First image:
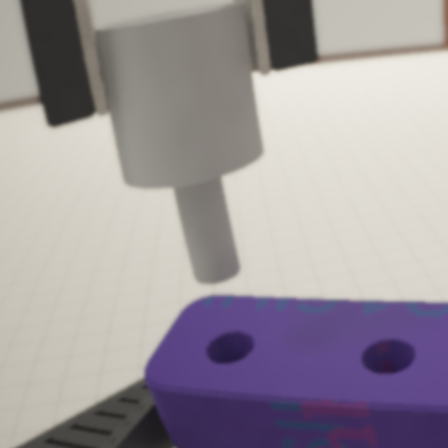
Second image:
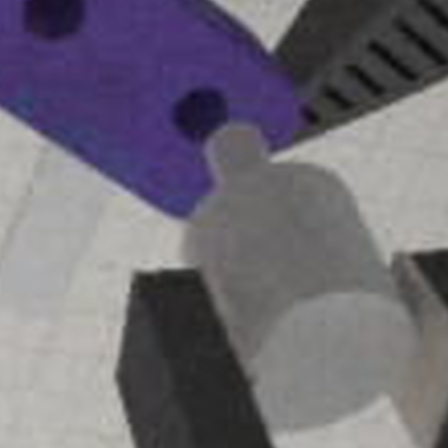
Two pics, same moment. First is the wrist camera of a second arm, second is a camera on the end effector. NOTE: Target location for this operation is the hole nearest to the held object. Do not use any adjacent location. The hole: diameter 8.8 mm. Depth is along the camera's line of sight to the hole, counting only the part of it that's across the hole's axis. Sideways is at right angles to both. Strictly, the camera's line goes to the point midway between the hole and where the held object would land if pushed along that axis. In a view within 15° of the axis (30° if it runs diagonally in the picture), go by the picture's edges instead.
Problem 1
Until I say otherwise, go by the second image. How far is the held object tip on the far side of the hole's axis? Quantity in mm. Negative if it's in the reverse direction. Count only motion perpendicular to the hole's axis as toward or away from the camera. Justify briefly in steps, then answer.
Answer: The second image: tip at (233, 144), hole at (201, 114)
The first image: tip at (217, 273), hole at (229, 347)
Let g be the gap along the axis, d the offset away from the second image's camera, and s the offset to the right in the second image
s ≈ 1.8 mm
In the second image it looks 5.6 mm out along the axis: 0.55 g + 0.83 d - 0.01 s = 5.6
In the first image it looks 11.2 mm out along the axis: 0.81 g + 0.47 d - 0.35 s = 11.2
Solving: g = 17.3 mm, d = -4.7 mm
Answer: -4.7
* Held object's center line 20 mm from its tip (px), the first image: (190, 148)
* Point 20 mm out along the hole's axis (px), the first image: (200, 247)
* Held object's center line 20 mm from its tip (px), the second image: (273, 246)
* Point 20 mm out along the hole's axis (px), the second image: (242, 187)
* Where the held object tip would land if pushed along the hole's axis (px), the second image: (197, 84)
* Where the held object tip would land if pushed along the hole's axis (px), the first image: (243, 361)
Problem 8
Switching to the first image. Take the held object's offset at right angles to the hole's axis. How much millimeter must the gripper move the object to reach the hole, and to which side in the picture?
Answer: 1.5 mm to the left
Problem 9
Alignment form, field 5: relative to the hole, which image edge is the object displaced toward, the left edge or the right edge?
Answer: Right edge
